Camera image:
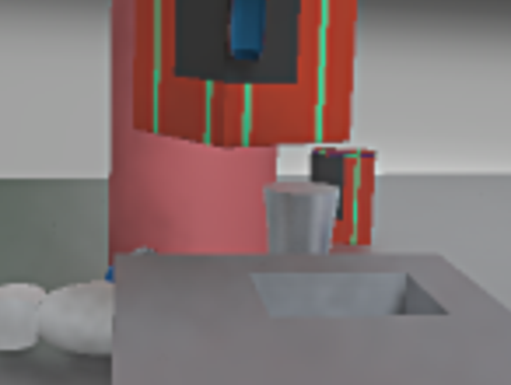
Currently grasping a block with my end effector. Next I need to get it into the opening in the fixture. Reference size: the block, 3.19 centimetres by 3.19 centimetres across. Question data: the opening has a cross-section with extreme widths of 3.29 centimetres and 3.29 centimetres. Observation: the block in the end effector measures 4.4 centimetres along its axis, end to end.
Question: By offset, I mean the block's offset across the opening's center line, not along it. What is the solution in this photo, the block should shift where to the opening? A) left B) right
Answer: B

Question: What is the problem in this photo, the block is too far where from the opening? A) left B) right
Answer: A

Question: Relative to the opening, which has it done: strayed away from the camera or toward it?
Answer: away

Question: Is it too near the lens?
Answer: No

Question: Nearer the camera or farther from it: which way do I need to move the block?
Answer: Nearer the camera.
